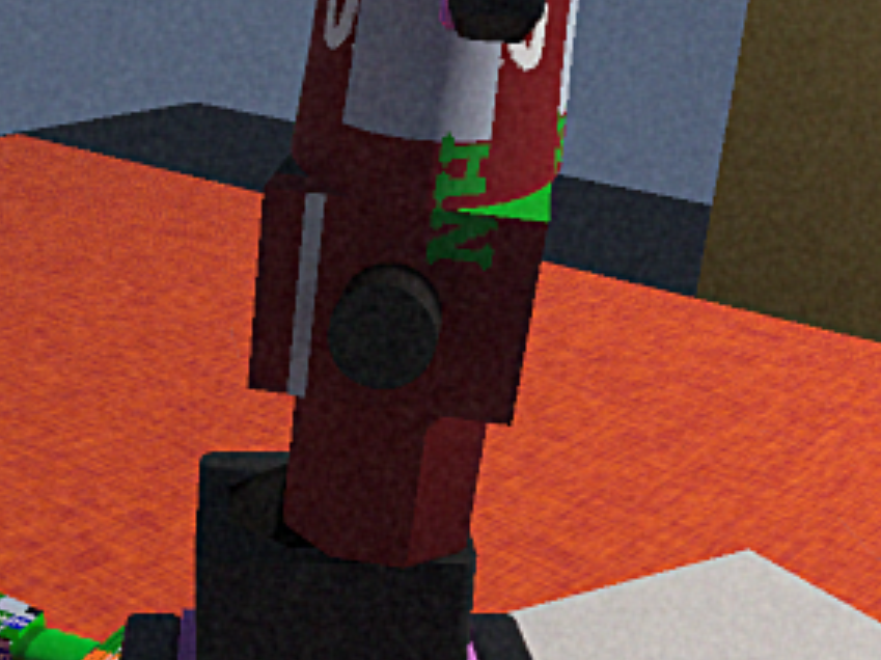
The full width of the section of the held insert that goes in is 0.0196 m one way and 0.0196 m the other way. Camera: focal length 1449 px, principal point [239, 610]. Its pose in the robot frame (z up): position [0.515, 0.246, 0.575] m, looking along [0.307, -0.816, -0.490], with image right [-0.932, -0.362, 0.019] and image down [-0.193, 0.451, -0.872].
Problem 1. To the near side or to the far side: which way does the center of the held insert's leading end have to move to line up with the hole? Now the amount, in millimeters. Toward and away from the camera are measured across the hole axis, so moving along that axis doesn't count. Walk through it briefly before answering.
Tip at [377, 523], hole at [329, 503]
Gap along the axis ≈ 0.8 mm
Pushed straight in, it lands at [376, 530]
Its miss has a component of 25.2 px to the near side
Scale that way ≈ 3.9 px/mm
Offset = 25.2 / 3.9 = 6.5 mm
Answer: 6.5 mm to the far side

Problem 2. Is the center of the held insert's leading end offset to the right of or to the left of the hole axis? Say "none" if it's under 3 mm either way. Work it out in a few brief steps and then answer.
Tip at [377, 523], hole at [329, 503]
Gap along the axis ≈ 0.8 mm
Pushed straight in, it lands at [376, 530]
Its miss has a component of 48.8 px right
Scale that way ≈ 9.06 px/mm
Offset = 48.8 / 9.06 = 5.4 mm
Answer: Right

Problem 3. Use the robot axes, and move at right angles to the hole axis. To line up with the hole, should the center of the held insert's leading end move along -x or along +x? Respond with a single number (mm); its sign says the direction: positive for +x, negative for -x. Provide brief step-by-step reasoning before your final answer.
Move right ≈ -5.4 mm, along [-0.96, -0.28, 0.02]
Move to the far side ≈ 6.5 mm, along [0.28, -0.96, 0.00]
x: -5.4 × -0.96 + 6.5 × 0.28 = 7.0 mm
Answer: +7.0

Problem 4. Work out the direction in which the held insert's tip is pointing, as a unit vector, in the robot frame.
[0.06, 0.00, -1.00]

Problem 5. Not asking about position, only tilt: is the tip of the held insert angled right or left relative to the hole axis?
Left

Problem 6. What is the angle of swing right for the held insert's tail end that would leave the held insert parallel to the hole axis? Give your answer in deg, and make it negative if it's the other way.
-4

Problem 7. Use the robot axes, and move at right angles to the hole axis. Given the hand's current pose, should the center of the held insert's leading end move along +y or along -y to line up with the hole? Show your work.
Move right ≈ -5.4 mm, along [-0.96, -0.28, 0.02]
Move to the far side ≈ 6.5 mm, along [0.28, -0.96, 0.00]
y: -5.4 × -0.28 + 6.5 × -0.96 = -4.7 mm
Answer: -y

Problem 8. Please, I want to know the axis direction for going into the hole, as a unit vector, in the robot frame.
[-0.02, -0.01, -1.00]
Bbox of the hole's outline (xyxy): [229, 463, 432, 548]
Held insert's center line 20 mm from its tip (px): [400, 347]
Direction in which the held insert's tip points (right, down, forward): [-0.07, 0.86, 0.50]
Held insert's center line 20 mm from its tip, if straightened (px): [386, 345]
